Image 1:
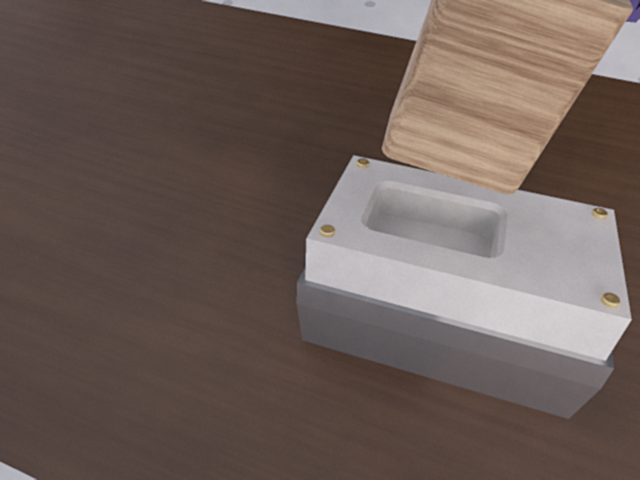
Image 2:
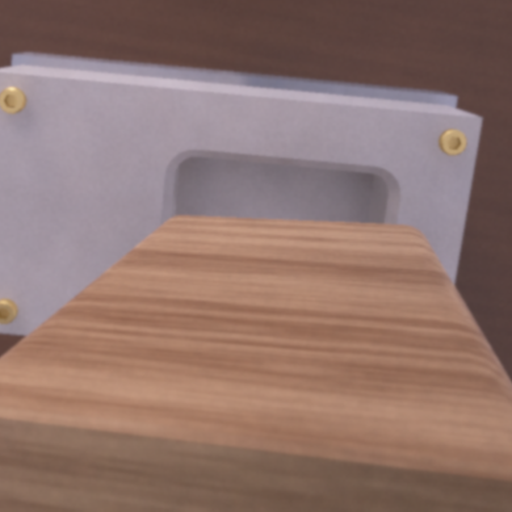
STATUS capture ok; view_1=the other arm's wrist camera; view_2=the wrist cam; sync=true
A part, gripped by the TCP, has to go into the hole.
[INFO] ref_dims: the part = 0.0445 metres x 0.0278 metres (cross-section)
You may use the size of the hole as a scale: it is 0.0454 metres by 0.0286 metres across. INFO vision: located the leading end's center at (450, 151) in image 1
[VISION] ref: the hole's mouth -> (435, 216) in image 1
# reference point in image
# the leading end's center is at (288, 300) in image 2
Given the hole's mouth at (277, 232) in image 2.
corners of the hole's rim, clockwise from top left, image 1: (383, 181), (502, 207), (497, 256), (363, 224)
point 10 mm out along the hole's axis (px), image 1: (440, 193)
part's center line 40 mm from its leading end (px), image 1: (504, 38)
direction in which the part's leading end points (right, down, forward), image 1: [-0.20, 0.66, 0.72]
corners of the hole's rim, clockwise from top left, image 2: (175, 156), (394, 177), (375, 306), (164, 286)
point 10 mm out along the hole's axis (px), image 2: (281, 251)
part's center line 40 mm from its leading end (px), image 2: (257, 450)
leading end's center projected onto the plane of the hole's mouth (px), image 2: (275, 245)
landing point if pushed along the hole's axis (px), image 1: (436, 211)
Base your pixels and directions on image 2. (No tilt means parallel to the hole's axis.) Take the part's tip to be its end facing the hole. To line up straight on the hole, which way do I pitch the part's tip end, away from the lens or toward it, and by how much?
Toward the lens, 7.6°
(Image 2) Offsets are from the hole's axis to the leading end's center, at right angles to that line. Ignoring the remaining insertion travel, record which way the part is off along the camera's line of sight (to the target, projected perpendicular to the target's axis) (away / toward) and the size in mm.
Away, 2.6 mm
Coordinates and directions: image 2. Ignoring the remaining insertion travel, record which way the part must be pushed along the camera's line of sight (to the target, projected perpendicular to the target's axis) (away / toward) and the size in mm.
Toward, 2.6 mm
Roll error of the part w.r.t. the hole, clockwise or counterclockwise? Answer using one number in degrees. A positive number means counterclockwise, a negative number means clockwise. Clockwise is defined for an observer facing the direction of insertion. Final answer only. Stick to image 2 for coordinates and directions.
6.2
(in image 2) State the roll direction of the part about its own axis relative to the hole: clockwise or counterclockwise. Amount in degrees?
counterclockwise, 6.2 deg
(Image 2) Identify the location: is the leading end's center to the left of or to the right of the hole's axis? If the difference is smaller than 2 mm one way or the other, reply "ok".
ok
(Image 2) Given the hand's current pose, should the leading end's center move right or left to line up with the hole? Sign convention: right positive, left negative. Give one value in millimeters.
0.9
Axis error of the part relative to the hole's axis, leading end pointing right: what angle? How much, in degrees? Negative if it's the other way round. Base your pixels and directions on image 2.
9.1
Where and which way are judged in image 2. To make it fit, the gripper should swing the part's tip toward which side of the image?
Left
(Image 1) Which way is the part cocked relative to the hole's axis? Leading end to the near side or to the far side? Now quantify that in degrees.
far side, 4.5 deg
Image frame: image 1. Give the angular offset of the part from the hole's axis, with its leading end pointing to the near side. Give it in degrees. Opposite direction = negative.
-4.5
